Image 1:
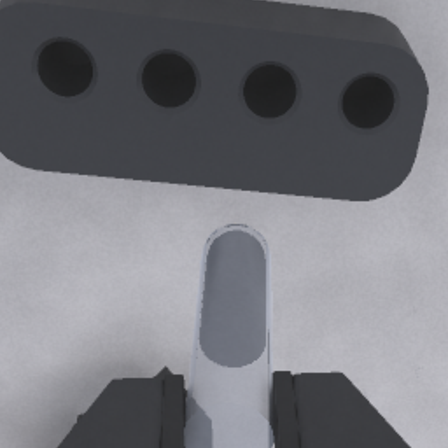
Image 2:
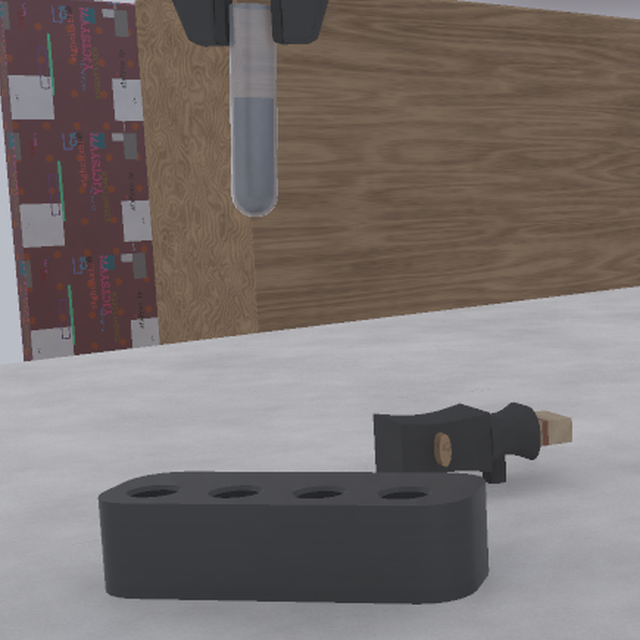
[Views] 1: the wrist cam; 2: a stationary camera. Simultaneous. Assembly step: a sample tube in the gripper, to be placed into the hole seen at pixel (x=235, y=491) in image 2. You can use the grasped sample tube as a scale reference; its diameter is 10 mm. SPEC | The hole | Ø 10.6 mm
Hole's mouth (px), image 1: [270, 93]
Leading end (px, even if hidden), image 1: [237, 242]
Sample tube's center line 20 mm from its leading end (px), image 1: [233, 315]
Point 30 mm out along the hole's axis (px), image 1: [279, 152]
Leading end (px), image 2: [255, 216]
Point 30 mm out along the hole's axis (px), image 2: [227, 361]
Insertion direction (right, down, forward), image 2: [0.03, 0.99, 0.14]
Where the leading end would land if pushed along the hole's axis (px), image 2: [272, 489]
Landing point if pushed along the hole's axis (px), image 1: [228, 98]

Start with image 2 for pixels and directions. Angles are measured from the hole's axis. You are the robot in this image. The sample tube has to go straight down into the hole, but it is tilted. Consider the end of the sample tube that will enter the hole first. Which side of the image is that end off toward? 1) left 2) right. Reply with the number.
1

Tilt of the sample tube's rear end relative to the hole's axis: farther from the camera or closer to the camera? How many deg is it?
0°

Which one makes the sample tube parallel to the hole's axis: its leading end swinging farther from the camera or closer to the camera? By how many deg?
0°

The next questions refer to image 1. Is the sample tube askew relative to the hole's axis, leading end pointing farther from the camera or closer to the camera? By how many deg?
1° closer
